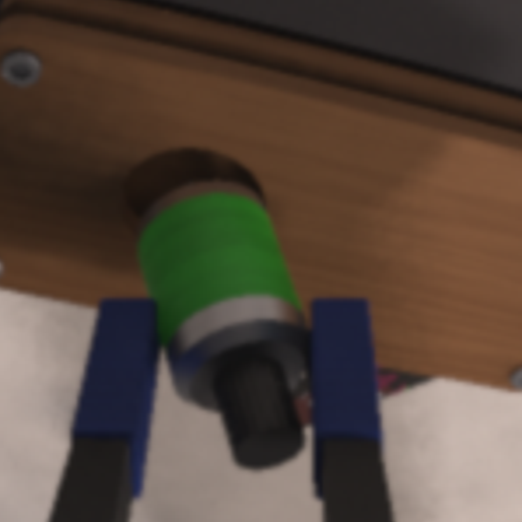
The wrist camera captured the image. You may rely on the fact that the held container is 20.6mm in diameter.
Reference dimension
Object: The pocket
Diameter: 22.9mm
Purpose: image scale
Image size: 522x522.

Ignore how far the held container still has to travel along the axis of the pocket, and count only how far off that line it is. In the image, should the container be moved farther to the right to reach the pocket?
No
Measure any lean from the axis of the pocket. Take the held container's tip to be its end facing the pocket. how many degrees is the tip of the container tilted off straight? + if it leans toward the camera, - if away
+3.6°
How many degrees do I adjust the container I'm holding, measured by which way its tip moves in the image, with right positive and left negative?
15.8°
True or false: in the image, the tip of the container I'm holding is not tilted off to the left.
False
